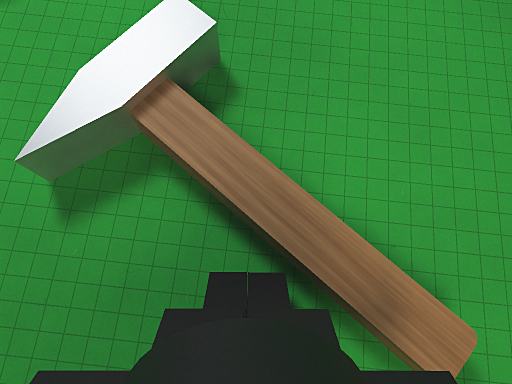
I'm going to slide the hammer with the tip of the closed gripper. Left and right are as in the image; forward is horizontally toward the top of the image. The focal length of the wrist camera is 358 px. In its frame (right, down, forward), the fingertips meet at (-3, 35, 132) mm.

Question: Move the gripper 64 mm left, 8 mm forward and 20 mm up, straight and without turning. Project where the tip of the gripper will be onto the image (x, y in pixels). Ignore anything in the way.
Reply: (45, 260)

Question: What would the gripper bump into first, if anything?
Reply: Nothing

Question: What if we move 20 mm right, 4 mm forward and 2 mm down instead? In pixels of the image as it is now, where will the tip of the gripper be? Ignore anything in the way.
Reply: (301, 275)

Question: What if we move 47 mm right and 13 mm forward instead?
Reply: (371, 252)
